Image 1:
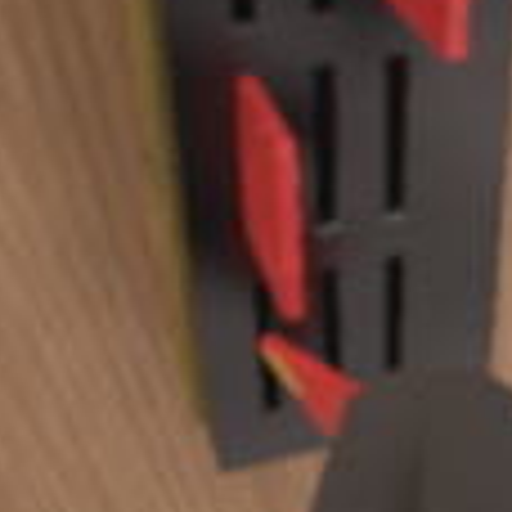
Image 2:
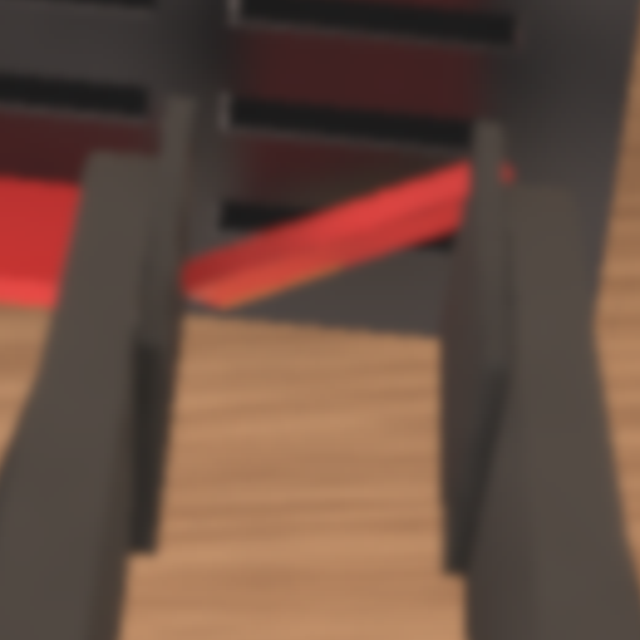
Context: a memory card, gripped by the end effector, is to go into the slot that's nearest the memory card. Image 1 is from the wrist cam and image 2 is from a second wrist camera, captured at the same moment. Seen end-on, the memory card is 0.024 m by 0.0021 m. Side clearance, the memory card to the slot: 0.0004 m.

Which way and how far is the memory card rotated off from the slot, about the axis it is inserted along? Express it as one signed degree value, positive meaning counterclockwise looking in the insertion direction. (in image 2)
+25°

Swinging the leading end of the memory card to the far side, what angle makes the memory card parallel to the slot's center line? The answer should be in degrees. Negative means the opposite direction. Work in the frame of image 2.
-27

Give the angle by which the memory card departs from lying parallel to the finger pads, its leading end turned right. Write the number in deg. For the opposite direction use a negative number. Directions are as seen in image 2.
4

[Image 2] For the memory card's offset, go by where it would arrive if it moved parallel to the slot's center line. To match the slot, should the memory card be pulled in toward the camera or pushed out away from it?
Pushed out

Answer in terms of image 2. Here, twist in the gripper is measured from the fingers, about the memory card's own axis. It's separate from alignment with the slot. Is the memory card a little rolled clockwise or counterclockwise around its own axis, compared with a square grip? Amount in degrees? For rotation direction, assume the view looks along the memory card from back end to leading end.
23° counterclockwise

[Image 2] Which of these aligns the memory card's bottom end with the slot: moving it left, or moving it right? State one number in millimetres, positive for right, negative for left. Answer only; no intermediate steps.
0.0

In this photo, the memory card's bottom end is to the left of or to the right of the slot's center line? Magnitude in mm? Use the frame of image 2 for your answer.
0.0 mm
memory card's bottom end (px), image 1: x=296, y=384
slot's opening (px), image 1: x=268, y=351
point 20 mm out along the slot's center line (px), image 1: x=305, y=439
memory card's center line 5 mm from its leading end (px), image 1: x=320, y=398
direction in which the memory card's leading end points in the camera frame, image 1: [-0.77, -0.40, 0.49]
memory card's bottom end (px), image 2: x=353, y=249
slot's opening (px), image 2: x=354, y=230
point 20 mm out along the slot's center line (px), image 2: x=348, y=329
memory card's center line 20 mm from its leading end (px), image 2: x=348, y=234
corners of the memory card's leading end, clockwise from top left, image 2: x=216, y=284, x=480, y=192, x=488, y=215, x=224, y=307
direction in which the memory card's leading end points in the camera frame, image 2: [-0.01, 0.16, 0.99]
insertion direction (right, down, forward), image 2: [0.00, -0.31, 0.95]
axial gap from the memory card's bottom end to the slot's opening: 8.7 mm
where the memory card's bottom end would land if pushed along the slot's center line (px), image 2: x=355, y=210
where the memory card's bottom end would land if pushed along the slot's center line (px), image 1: x=280, y=348

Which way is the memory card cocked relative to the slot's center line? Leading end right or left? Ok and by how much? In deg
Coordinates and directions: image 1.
27° left

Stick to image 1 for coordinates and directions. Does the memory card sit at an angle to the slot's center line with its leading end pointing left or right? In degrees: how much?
27° left
